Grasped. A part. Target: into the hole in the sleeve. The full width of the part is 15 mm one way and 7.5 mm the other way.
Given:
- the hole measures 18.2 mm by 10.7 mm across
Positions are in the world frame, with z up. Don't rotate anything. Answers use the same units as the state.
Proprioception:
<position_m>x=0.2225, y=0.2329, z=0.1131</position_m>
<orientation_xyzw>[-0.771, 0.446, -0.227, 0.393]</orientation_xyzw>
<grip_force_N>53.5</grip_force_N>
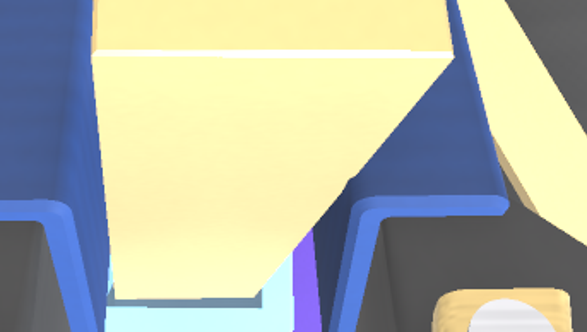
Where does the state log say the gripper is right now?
x=0.2225, y=0.2329, z=0.1131
